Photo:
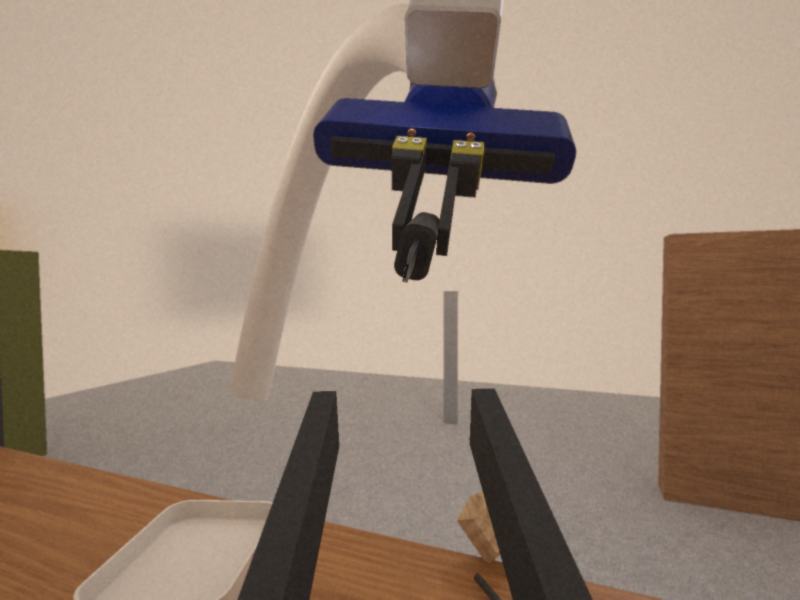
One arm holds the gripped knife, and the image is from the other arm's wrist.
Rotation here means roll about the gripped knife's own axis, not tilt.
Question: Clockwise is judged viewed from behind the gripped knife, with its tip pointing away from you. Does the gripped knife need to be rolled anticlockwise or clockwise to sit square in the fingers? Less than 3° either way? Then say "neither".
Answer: clockwise
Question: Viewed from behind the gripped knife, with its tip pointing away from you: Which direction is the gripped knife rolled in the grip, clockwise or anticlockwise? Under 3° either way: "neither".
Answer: anticlockwise
